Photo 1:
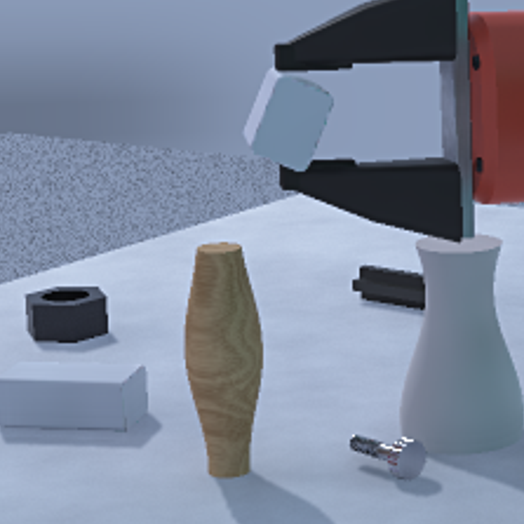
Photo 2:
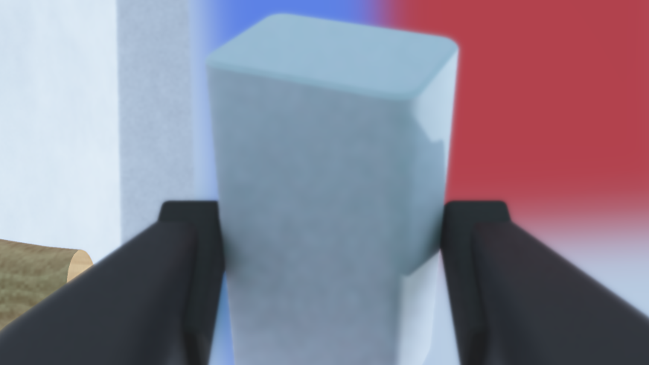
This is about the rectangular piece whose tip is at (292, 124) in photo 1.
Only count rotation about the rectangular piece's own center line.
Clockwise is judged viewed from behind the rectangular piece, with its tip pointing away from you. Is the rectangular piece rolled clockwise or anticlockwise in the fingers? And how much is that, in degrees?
Anticlockwise, 23.9°
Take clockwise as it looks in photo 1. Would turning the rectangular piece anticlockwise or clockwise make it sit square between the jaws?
Anticlockwise
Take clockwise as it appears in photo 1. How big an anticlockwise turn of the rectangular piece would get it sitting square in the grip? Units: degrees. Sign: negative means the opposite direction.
+23.9
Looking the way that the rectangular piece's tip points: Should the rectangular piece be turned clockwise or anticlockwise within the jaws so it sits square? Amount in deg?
Clockwise, 23.9°
